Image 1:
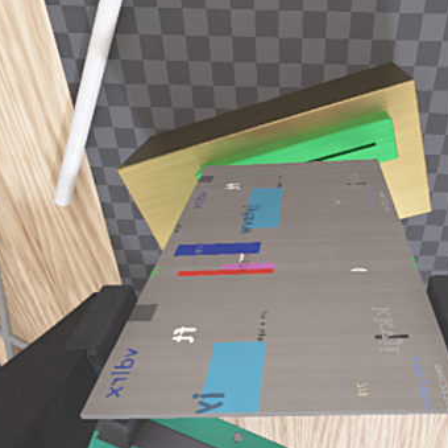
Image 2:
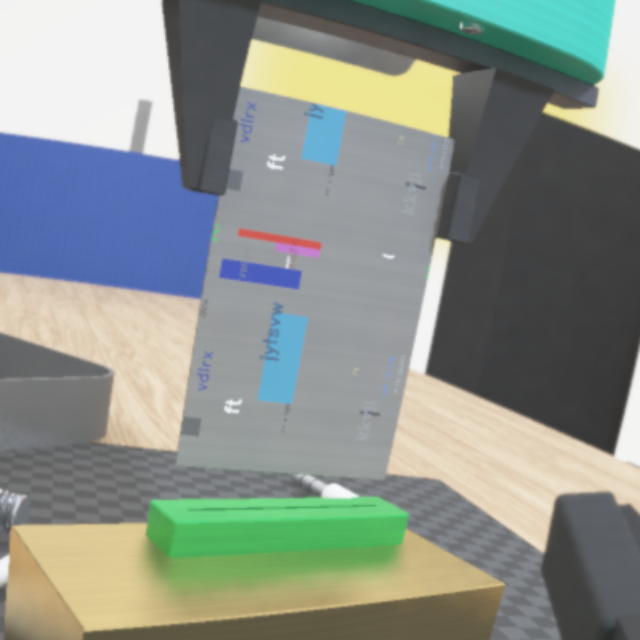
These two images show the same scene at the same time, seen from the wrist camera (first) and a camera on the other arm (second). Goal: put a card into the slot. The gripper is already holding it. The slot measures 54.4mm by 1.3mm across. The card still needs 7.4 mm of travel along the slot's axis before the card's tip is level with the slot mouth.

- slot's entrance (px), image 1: (295, 166)
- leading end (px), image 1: (290, 163)
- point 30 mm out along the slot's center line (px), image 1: (293, 207)
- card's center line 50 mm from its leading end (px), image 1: (283, 259)
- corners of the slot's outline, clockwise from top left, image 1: (221, 185), (372, 142), (373, 146), (223, 188)
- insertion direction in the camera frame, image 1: [0.01, -0.54, 0.84]
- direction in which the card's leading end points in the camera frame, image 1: [0.02, -0.58, 0.82]
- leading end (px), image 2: (284, 473)
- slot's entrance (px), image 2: (288, 507)
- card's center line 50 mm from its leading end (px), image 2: (323, 265)
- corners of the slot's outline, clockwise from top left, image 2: (190, 508), (371, 504), (374, 506), (192, 510)
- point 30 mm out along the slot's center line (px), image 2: (312, 384)
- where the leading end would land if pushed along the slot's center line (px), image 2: (279, 502)
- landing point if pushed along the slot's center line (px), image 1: (291, 155)
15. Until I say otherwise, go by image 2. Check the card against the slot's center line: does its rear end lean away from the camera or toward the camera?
toward
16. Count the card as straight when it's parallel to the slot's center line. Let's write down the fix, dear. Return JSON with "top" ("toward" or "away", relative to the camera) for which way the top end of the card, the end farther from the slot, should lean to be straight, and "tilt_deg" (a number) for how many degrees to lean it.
{"top": "away", "tilt_deg": 3}
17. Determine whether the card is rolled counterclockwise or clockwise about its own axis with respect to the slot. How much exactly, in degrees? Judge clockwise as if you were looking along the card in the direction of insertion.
clockwise, 13 degrees
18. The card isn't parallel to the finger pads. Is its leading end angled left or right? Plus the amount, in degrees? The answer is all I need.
0 degrees
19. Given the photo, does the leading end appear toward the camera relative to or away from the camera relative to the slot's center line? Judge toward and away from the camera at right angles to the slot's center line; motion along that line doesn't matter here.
away
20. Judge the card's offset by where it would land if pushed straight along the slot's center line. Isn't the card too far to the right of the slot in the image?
No
